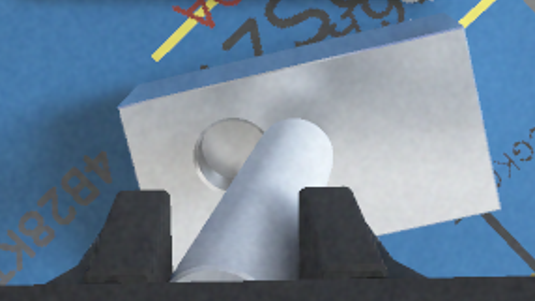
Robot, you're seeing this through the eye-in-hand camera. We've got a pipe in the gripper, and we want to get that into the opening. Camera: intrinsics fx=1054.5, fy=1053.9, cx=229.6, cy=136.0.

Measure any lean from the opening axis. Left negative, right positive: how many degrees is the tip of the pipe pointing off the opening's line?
6°

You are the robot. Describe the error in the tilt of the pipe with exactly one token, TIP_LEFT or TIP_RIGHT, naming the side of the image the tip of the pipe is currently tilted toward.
TIP_RIGHT

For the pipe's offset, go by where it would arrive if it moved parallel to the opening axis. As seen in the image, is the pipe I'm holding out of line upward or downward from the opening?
upward

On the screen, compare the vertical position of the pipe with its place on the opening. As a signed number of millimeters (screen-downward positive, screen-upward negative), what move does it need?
+3.5 mm

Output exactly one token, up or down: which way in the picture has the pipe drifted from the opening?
up

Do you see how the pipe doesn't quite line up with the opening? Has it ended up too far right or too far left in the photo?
It's ended up too far right.

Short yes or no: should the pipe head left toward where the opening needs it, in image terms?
Yes
